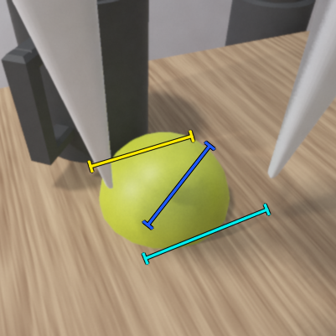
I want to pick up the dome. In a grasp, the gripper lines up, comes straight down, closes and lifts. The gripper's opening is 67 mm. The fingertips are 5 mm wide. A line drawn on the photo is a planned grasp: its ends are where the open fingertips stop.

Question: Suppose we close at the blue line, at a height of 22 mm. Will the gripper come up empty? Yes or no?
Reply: Yes
